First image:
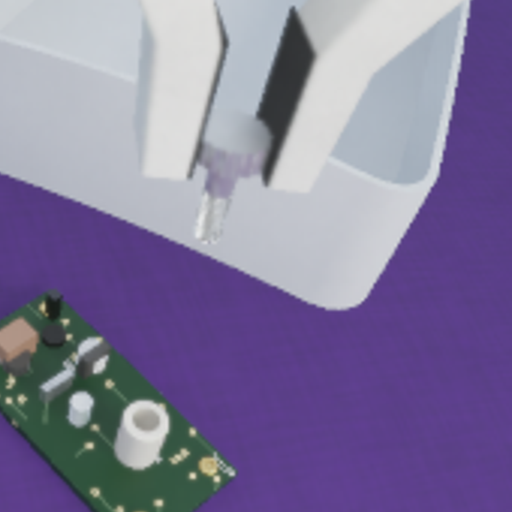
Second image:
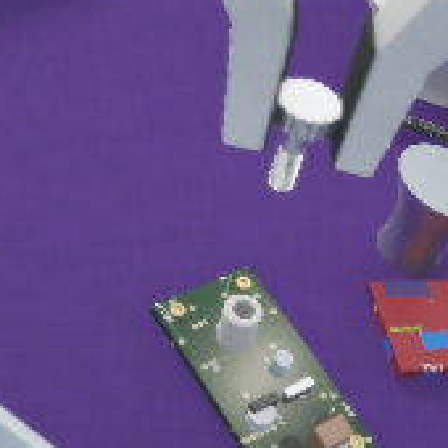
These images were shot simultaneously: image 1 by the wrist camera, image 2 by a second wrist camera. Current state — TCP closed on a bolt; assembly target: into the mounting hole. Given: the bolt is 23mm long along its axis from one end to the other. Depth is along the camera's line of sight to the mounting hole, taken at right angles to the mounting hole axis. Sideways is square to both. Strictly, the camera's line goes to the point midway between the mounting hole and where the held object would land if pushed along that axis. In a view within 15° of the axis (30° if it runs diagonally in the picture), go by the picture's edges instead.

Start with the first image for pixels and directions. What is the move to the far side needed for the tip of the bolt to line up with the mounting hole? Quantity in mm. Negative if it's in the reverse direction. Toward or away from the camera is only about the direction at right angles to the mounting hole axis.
-6.4
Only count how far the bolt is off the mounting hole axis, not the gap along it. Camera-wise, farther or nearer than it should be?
Farther
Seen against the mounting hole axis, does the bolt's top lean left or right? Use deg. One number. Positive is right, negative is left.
-2.2
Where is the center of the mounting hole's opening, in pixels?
(146, 419)
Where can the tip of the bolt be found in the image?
(206, 234)
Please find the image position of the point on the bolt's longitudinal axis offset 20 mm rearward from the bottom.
(229, 145)
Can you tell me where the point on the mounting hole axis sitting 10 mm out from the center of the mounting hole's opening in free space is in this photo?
(154, 396)
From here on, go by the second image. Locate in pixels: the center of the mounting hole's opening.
(243, 309)
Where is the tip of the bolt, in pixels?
(279, 183)
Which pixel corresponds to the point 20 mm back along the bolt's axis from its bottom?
(305, 111)
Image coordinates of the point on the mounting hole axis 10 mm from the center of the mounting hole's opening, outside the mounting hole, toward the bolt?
(250, 287)
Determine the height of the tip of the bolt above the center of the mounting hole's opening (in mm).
53.7 mm
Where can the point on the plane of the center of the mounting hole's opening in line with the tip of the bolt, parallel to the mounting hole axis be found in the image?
(234, 326)
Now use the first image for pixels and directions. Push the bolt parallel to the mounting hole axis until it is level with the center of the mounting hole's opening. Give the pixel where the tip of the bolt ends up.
(151, 396)
